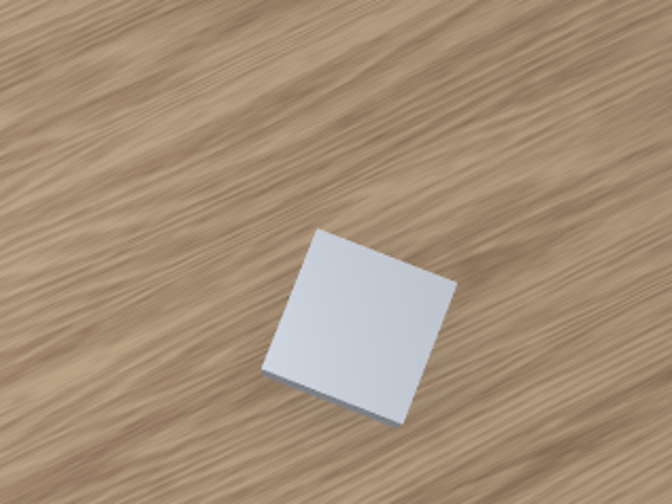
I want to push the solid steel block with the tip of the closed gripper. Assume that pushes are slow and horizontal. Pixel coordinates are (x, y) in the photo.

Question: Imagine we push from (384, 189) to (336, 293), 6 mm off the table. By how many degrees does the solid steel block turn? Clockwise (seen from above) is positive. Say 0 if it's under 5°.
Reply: -27
